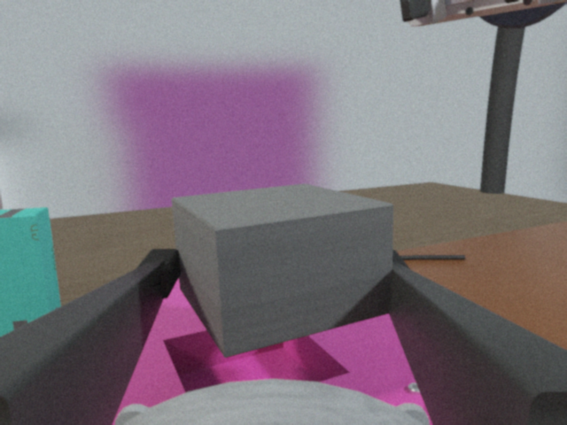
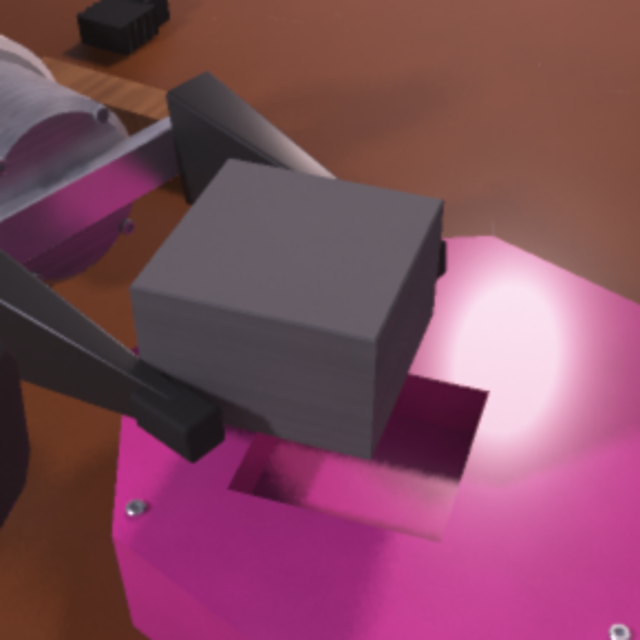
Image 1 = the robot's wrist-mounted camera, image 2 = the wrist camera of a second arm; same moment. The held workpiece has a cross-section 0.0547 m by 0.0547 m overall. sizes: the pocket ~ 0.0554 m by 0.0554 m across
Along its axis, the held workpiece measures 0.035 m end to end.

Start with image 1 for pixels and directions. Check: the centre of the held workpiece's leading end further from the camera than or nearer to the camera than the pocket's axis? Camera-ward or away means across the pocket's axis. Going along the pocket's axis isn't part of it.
Nearer
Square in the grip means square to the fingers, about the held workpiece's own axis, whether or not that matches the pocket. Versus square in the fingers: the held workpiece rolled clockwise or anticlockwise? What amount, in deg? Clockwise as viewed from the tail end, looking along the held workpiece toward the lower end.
Anticlockwise, 24°
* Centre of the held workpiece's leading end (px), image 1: (276, 301)
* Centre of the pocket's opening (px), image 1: (249, 355)
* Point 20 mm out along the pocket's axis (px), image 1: (247, 306)
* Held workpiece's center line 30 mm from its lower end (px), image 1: (272, 216)
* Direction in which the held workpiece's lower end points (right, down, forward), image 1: [0.04, 0.98, 0.20]
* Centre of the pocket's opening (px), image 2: (364, 438)
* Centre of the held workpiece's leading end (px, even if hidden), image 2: (297, 359)
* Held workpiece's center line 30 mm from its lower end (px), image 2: (295, 259)
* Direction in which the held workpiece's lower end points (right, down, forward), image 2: [-0.01, 0.71, 0.70]
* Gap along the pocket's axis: 27.4 mm
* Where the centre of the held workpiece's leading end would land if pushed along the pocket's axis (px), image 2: (299, 436)
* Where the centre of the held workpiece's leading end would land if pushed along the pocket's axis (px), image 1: (278, 373)
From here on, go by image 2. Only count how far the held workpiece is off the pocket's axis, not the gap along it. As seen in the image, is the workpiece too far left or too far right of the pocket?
Too far left
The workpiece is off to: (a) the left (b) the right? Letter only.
a
